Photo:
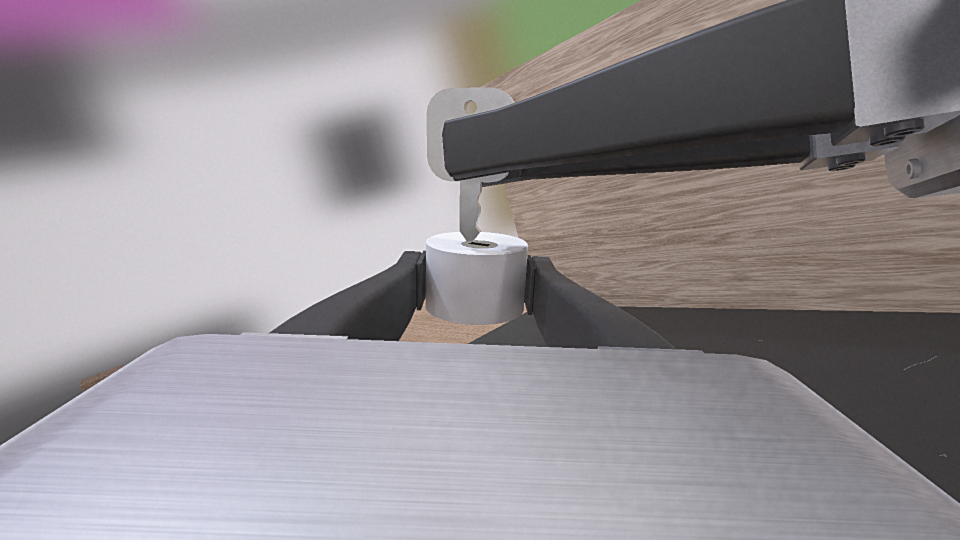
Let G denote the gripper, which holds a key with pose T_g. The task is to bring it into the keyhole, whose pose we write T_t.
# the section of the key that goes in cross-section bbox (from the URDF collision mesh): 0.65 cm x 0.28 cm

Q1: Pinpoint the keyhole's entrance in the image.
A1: (479, 244)

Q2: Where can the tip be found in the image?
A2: (470, 240)

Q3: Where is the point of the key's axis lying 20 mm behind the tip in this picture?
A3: (471, 176)

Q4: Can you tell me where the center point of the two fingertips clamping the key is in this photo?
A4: (458, 157)

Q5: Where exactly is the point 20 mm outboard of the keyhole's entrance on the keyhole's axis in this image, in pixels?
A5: (481, 184)

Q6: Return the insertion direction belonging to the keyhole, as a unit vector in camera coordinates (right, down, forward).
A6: [-0.04, 0.96, 0.27]

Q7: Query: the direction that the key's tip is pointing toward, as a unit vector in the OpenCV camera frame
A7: [-0.01, 0.97, 0.24]

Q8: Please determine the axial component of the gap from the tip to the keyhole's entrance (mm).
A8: 2.9

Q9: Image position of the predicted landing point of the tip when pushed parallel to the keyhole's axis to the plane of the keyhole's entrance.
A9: (470, 249)

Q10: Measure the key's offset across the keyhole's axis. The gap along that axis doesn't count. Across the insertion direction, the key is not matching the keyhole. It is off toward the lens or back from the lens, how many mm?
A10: Toward the lens, 8.1 mm.

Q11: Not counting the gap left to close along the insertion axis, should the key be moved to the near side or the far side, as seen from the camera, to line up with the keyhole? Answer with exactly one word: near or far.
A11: far

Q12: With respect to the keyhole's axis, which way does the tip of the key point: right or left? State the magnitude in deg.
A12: 1 degree right

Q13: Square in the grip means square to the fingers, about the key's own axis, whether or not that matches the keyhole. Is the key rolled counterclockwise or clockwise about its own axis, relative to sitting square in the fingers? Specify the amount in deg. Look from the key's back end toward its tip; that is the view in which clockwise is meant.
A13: 11 degrees counterclockwise
